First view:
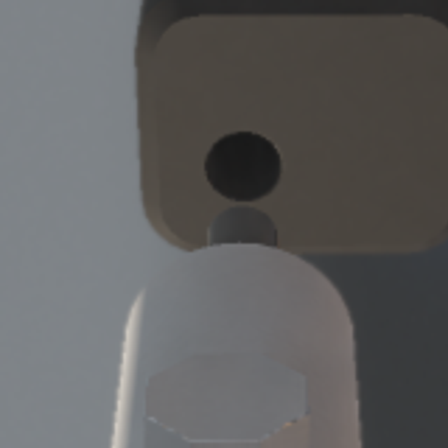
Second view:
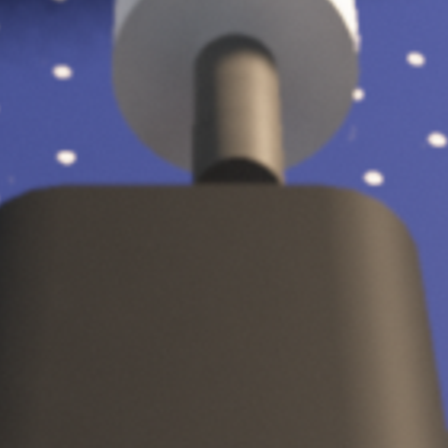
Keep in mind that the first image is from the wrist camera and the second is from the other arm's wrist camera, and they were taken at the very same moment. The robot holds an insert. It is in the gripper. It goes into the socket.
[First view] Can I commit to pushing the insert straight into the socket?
Yes. It's lined up and straight, so slide it straight in.
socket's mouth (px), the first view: (244, 166)
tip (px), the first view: (242, 235)
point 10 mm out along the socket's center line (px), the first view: (243, 220)
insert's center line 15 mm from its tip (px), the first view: (240, 330)
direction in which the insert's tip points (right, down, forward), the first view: [-0.03, -0.50, 0.87]
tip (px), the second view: (238, 195)
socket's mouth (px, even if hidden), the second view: (245, 310)
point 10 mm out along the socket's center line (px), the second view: (242, 220)
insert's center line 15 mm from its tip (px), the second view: (235, 83)
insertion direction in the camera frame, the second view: [0.00, 0.53, -0.85]
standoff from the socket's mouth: 13 mm
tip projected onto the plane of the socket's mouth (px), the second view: (242, 310)
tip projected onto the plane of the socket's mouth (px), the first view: (244, 164)
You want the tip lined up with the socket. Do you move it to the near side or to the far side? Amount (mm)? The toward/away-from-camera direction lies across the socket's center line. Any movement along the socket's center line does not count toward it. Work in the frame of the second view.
0 mm
